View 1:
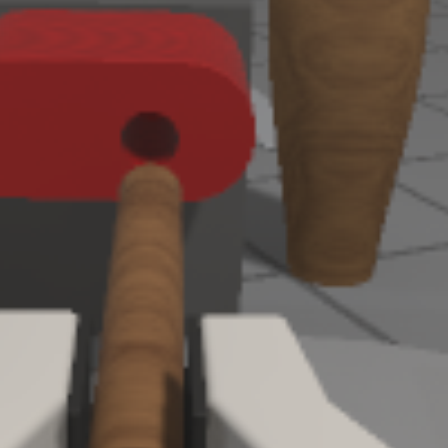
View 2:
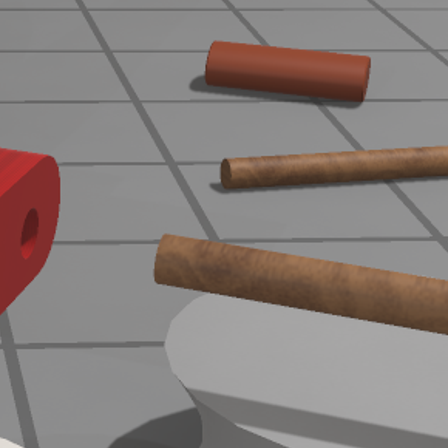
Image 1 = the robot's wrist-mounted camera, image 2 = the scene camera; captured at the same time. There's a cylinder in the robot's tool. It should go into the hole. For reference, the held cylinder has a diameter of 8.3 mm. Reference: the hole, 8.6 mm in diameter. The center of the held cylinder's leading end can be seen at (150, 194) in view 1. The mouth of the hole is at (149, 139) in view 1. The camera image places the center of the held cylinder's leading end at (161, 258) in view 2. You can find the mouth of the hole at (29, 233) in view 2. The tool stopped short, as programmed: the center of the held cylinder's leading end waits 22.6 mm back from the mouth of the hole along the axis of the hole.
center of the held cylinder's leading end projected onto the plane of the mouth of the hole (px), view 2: (30, 236)
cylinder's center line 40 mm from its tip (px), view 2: (411, 301)
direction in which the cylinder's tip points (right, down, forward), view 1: [0.03, -0.35, 0.93]
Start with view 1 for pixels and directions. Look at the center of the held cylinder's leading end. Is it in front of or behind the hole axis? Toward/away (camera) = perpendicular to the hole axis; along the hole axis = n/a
behind
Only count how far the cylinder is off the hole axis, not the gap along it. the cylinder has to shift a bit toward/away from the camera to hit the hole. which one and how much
toward, 1 mm
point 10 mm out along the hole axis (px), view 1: (148, 159)
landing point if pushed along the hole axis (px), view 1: (153, 145)
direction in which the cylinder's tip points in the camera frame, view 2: [-0.93, -0.17, 0.33]
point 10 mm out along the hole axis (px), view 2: (86, 242)
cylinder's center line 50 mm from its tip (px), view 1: (141, 361)
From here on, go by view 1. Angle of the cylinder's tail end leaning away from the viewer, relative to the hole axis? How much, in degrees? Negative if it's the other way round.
0
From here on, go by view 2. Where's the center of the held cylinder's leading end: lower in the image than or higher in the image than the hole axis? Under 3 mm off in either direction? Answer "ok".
ok
